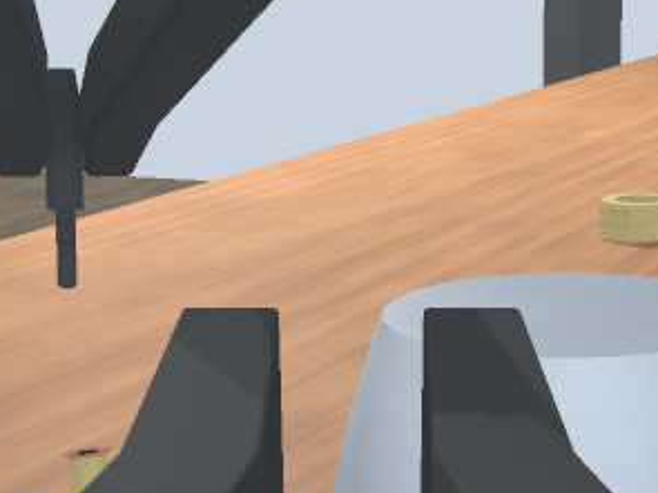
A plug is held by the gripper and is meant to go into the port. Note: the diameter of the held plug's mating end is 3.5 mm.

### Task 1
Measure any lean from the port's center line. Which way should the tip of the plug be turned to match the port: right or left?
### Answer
Right
